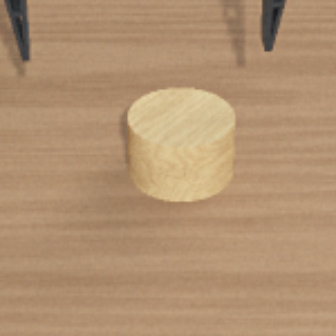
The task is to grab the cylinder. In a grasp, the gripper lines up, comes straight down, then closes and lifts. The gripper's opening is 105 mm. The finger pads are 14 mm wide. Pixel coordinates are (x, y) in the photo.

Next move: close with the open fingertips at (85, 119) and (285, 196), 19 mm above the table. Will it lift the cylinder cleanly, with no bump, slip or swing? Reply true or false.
true
